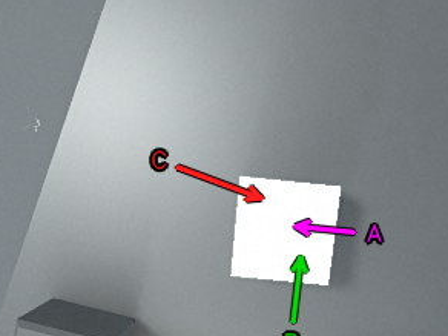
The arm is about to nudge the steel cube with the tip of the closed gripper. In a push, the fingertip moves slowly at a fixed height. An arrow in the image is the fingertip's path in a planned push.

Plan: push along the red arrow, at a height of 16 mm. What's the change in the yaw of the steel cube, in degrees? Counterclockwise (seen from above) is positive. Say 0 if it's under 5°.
-13

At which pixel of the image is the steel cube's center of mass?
[282, 227]

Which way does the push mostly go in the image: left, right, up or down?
right

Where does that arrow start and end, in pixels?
From [178, 167] to [260, 197]
